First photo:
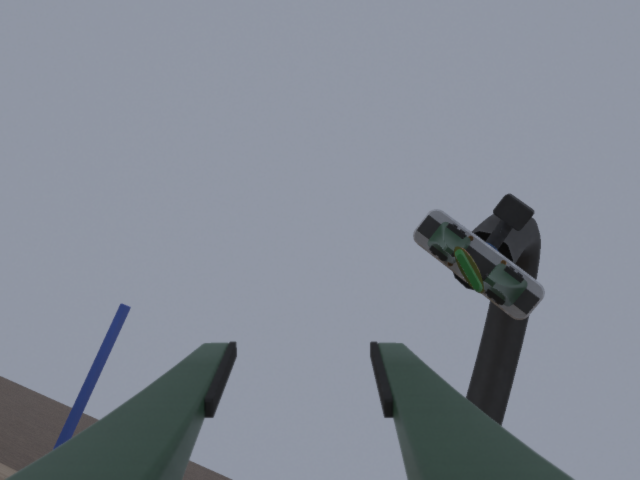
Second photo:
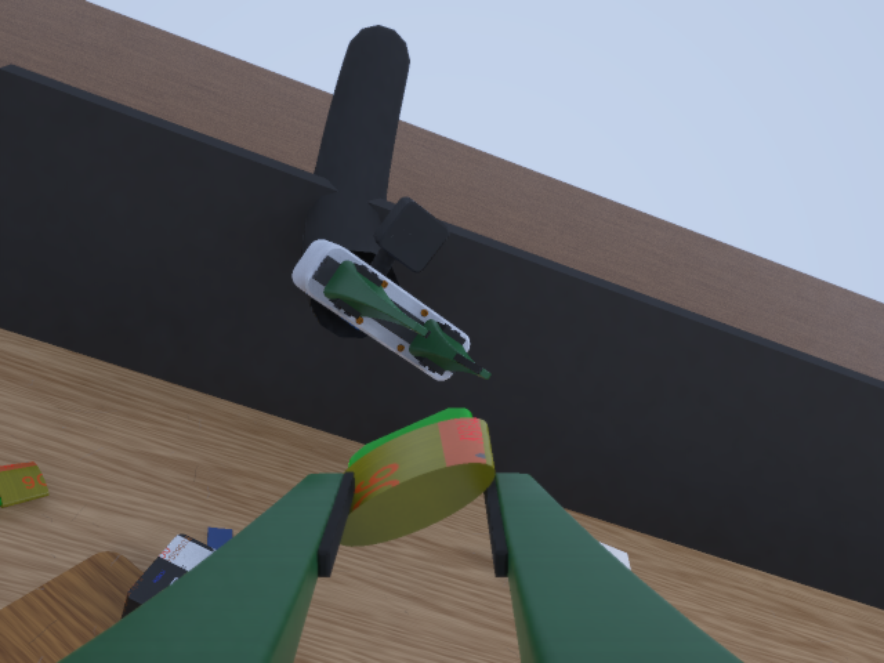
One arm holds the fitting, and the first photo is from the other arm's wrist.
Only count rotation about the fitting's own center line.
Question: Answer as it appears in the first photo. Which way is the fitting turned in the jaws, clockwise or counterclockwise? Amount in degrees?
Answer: 24° clockwise

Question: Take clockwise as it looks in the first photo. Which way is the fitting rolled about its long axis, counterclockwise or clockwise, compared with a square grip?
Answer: clockwise

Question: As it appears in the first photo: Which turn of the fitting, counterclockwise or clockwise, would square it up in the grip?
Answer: counterclockwise

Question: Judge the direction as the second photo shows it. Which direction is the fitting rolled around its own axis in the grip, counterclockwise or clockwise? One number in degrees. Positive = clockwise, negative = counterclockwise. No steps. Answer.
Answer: -24
